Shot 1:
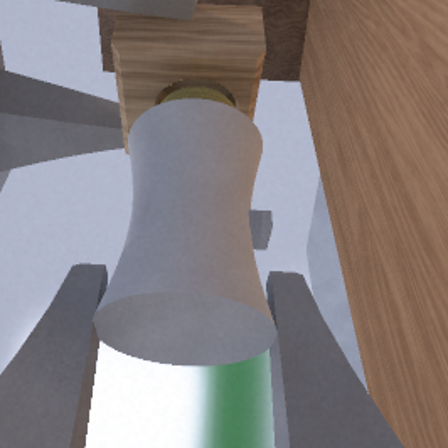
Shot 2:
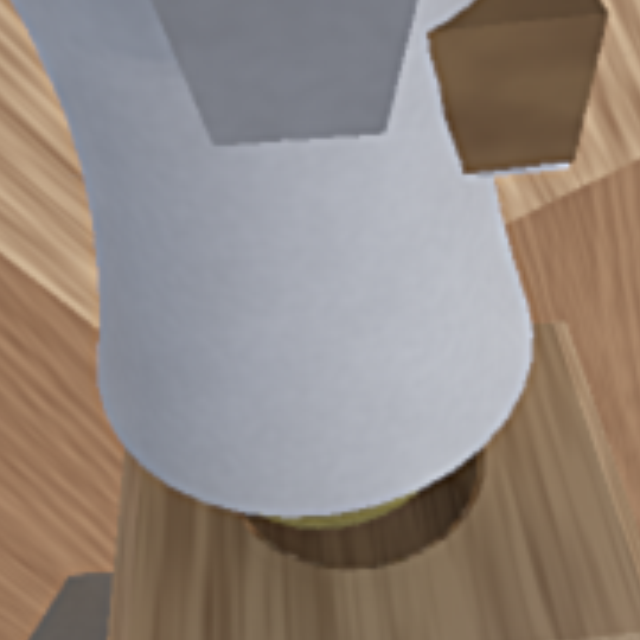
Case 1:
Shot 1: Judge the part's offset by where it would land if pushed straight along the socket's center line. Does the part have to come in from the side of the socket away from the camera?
No

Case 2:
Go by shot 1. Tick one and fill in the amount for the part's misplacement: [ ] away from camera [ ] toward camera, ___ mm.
Toward camera, 2 mm

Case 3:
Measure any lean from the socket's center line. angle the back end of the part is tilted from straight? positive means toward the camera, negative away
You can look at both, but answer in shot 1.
+3°

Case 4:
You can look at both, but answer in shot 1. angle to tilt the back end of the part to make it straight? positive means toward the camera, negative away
-3°
